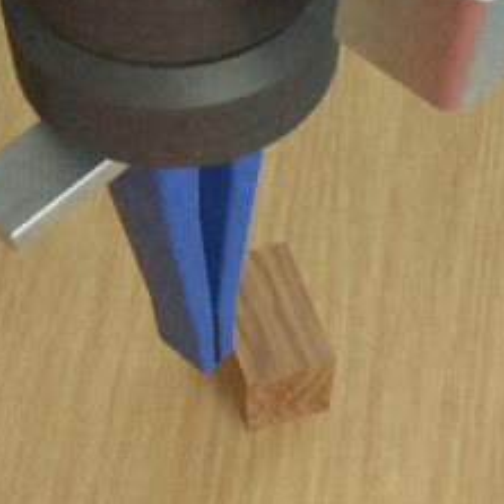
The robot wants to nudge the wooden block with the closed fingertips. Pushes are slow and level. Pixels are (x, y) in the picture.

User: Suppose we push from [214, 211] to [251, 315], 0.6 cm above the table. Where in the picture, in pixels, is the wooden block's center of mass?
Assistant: [266, 338]

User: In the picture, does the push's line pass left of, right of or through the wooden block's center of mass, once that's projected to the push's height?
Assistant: Through it

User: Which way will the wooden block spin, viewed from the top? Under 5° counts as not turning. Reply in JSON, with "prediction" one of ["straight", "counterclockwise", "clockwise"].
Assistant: {"prediction": "straight"}
